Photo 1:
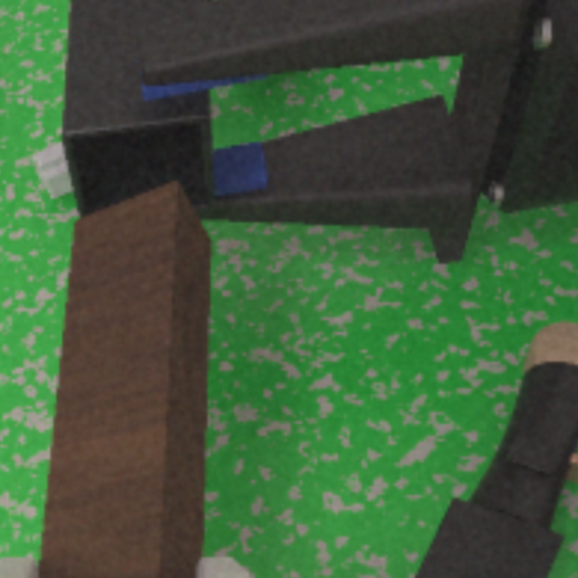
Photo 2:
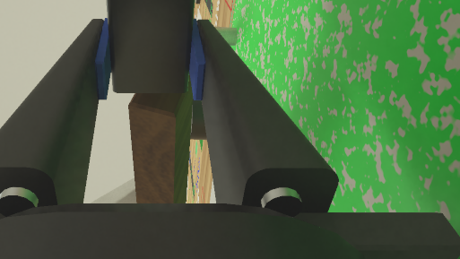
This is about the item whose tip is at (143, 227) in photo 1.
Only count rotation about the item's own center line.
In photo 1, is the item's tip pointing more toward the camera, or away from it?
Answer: Away

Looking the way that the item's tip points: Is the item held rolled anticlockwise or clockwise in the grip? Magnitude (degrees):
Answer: 29° anticlockwise

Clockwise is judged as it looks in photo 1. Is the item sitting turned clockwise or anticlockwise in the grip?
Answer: Anticlockwise
